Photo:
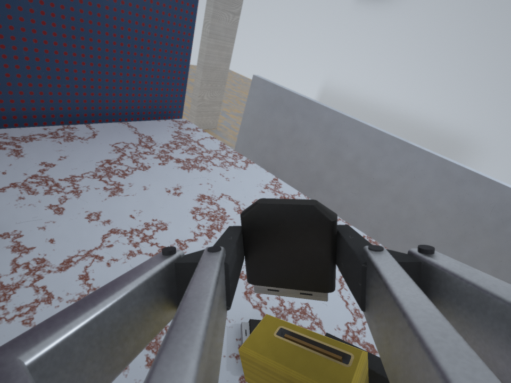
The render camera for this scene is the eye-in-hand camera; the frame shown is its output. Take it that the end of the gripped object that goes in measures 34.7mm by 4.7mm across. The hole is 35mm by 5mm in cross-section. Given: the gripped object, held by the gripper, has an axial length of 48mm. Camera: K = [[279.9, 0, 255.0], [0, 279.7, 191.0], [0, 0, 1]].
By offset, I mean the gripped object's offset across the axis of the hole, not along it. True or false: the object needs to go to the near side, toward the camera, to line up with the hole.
True
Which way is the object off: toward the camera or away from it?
Away from the camera, 11.9 mm.
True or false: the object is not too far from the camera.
False
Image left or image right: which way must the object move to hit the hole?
Image right
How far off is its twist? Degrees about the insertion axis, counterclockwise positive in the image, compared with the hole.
+20
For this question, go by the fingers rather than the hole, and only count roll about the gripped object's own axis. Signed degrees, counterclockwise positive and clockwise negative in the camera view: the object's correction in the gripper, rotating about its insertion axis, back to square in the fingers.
11°
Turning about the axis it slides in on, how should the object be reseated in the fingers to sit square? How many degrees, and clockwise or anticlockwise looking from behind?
11 degrees anticlockwise
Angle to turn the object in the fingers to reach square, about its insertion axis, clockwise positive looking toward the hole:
-11°
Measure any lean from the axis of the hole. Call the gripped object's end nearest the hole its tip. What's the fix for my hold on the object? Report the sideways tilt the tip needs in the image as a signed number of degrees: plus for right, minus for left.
4°
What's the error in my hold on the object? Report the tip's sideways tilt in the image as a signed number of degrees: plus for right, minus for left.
-4°
